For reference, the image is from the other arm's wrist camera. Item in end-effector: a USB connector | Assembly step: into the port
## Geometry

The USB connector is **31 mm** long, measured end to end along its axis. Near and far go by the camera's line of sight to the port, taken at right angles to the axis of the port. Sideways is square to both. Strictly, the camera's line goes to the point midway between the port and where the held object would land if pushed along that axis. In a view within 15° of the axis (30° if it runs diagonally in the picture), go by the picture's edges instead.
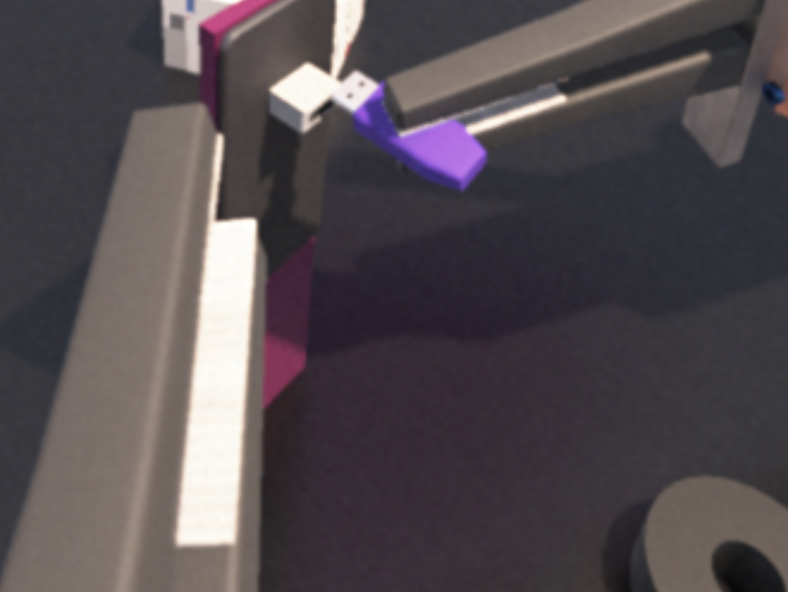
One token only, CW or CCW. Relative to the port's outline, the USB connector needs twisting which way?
CW
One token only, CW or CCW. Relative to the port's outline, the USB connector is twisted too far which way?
CCW
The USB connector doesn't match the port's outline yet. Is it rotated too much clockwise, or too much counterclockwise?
It's rotated too much counterclockwise.
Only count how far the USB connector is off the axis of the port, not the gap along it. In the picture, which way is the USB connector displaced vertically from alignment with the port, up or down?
Up
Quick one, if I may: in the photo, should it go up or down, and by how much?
Down, 6 mm
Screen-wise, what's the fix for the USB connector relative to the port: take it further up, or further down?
Take it further down on the screen.
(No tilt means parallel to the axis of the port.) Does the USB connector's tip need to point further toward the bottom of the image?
Yes
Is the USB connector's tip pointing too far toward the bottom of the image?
No
